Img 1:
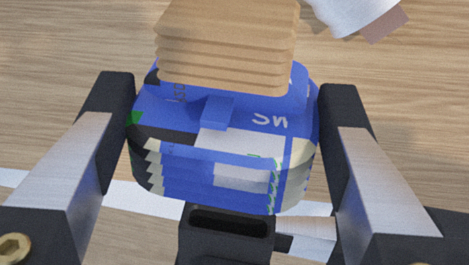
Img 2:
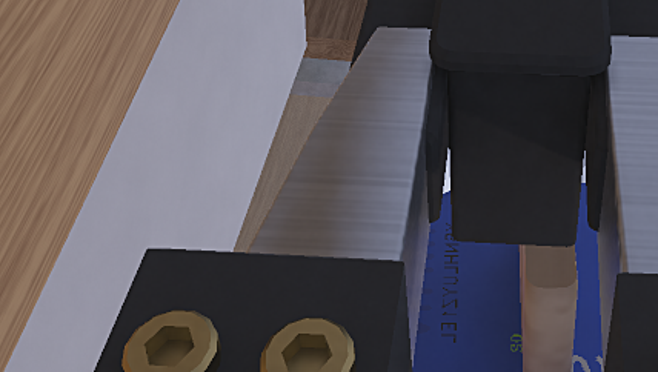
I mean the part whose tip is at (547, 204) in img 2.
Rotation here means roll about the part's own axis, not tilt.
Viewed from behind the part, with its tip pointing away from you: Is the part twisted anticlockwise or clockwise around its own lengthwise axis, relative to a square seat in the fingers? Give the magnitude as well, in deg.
clockwise, 9 degrees
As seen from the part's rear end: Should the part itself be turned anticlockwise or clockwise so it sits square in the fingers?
anticlockwise
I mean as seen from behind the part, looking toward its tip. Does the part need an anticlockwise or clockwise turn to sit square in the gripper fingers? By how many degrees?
anticlockwise, 9 degrees
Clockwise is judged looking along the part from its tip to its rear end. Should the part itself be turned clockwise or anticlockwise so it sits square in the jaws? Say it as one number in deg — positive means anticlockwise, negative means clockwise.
-9
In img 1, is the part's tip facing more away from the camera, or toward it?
away
